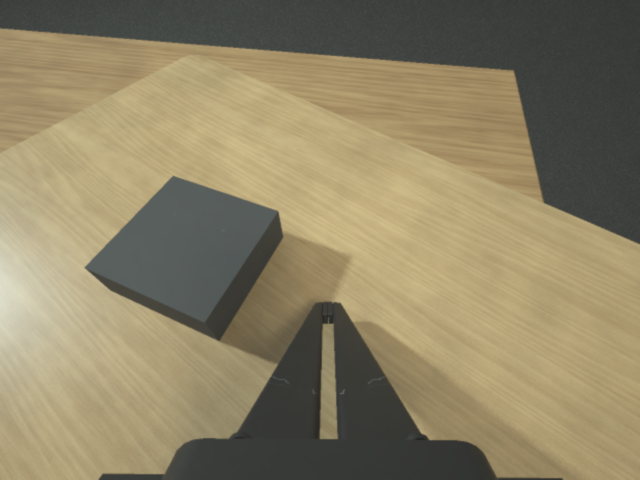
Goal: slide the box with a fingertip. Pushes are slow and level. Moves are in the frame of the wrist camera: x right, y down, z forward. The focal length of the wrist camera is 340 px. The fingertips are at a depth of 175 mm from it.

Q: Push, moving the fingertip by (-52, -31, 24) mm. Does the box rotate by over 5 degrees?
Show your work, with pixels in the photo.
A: The push goes from (327, 306) to (238, 244).
In the photo, it goes mostly left.
The center of mass is at (194, 250). Projected to the push's height, it's at (196, 254).
The push's line passes above the center of mass.
Pushing left, above the center of mass, turns it counterclockwise.
Answer: Yes.
